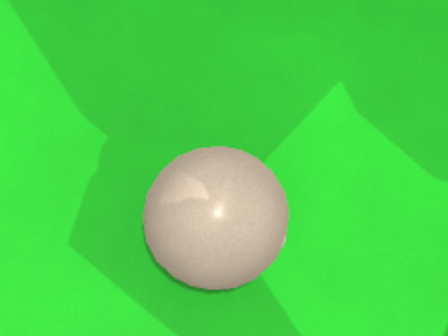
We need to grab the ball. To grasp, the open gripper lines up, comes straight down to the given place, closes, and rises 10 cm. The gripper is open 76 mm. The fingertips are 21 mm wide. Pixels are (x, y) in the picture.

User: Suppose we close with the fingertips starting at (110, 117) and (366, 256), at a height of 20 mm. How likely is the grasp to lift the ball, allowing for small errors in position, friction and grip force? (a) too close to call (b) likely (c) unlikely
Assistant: b
